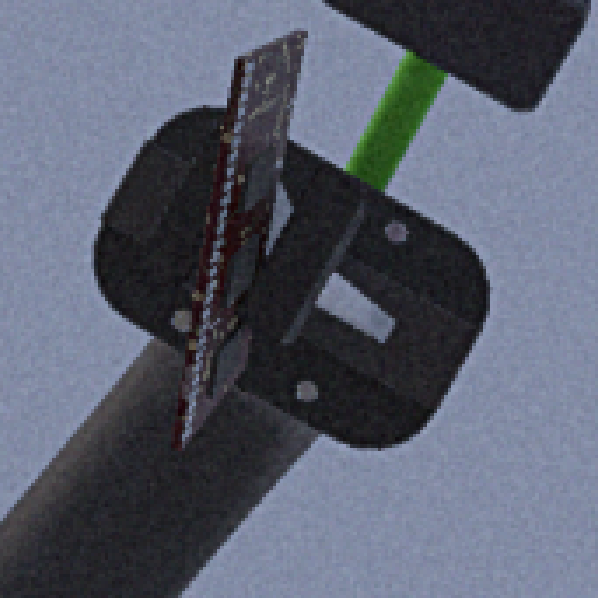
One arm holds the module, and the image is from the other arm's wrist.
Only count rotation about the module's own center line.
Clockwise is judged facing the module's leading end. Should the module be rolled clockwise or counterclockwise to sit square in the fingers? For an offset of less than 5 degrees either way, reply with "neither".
clockwise

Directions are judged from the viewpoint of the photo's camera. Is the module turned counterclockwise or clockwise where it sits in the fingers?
counterclockwise

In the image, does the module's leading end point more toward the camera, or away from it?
toward

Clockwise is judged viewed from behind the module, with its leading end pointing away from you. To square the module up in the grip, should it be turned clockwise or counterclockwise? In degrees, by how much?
counterclockwise, 17 degrees
